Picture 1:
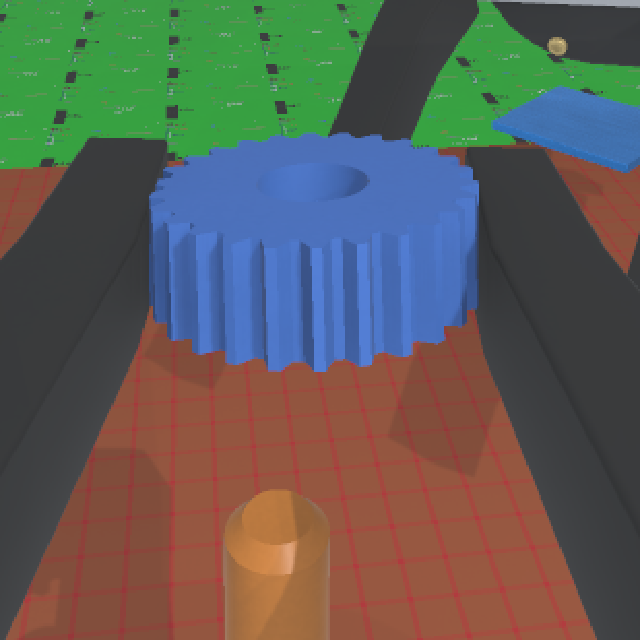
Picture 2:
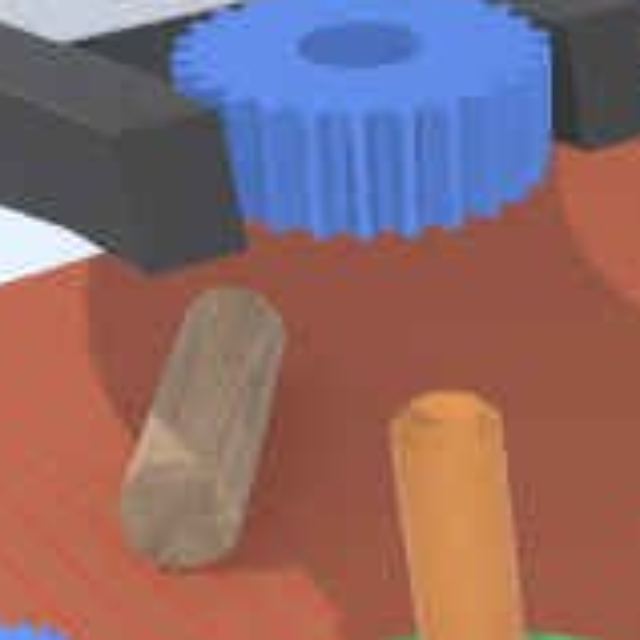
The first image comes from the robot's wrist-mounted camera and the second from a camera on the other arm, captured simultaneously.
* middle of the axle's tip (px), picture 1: (277, 516)
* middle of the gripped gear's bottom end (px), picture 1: (315, 286)
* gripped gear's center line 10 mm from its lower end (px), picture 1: (313, 194)
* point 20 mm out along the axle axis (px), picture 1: (278, 353)
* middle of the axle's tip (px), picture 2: (442, 408)
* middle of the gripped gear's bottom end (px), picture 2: (368, 158)
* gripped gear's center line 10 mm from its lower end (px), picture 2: (363, 59)
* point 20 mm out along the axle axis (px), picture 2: (419, 230)
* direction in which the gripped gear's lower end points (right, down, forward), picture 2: [-0.01, 0.83, 0.56]
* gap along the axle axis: 0.0283 m
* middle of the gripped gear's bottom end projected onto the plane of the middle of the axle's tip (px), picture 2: (405, 417)
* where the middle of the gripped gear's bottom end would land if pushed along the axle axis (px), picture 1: (313, 521)
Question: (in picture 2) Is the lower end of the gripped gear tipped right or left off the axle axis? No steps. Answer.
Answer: left
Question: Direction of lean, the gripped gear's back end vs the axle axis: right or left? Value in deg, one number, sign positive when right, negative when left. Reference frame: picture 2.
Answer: 5
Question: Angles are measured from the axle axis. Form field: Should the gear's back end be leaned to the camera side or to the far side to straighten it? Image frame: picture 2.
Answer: The back end should be leaned 6° to the far side.
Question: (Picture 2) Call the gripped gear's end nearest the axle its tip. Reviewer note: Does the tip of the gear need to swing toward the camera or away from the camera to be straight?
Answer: The tip needs to swing 6° toward the camera.
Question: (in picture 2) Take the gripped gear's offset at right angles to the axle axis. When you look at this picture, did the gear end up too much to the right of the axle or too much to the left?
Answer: left
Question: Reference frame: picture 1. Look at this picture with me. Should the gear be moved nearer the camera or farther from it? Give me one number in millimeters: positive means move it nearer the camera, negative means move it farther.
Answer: -0.8 mm
